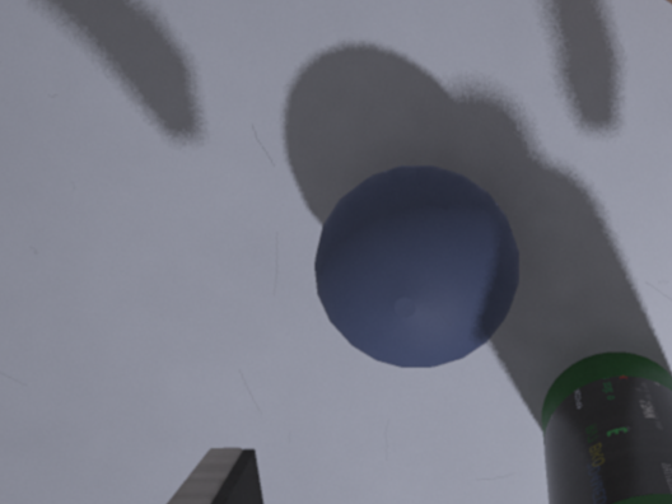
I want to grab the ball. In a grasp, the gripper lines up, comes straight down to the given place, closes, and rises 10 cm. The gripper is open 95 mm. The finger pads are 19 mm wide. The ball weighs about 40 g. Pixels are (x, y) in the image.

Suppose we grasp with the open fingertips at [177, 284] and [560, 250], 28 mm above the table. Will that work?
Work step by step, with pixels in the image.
Way in: clear.
The fingers overlap it by 22 mm from their tips.
Width at the pads: 49 mm
Once gripped, the pads press on it about 10° from head-on.
Weight: about 40 g
Center of mass: [418, 266], 2 mm horizontally from the middle of where it's gripped
The pads can hold that.
Answer: Yes.
